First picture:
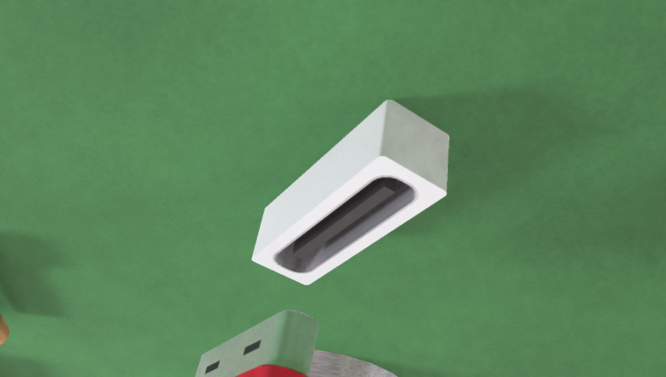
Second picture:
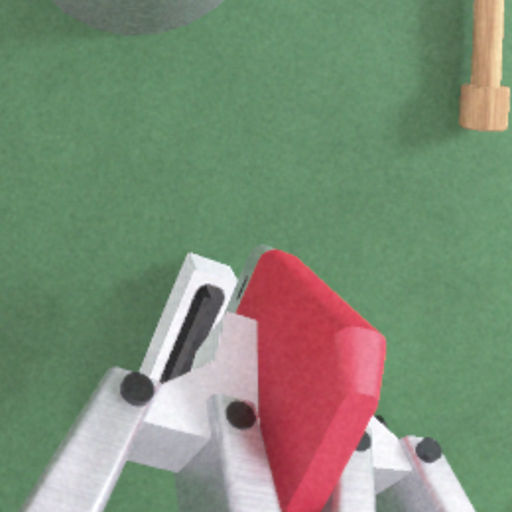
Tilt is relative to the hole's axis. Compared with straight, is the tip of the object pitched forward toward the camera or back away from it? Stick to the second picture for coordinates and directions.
The tip is pitched back away from the camera.

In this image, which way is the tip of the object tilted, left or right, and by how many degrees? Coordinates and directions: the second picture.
Left, 2 degrees

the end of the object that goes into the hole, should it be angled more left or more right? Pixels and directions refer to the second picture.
right

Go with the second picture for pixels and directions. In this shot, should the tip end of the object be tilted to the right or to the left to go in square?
It should be tilted to the right.

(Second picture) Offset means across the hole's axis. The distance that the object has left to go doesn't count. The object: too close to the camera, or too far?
Too close

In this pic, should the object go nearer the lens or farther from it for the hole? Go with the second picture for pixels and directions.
Farther

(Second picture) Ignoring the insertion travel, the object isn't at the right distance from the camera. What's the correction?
Move it farther from the camera.

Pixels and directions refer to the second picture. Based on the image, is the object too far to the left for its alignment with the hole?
No
